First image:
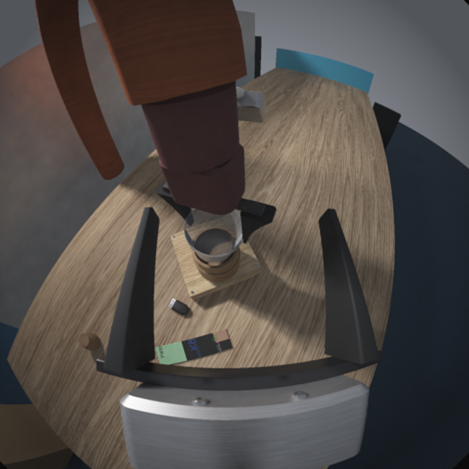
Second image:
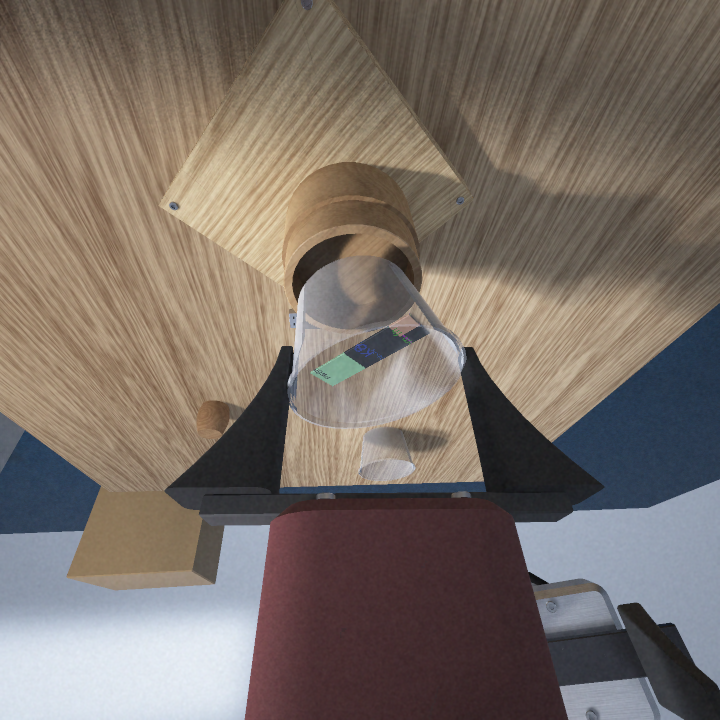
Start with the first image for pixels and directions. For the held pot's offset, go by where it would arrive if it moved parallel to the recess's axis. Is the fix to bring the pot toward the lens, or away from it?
Away from the lens, 1.2 mm.
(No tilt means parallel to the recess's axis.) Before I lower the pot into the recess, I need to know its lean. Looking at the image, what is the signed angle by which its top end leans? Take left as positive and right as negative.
-6.0°
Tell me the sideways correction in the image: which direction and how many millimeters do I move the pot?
Right, 0.9 mm
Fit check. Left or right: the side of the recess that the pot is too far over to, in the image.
Left
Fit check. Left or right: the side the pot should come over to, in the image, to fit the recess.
Right
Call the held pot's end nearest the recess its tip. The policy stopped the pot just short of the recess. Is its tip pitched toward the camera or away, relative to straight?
Its tip is pitched away from the camera.
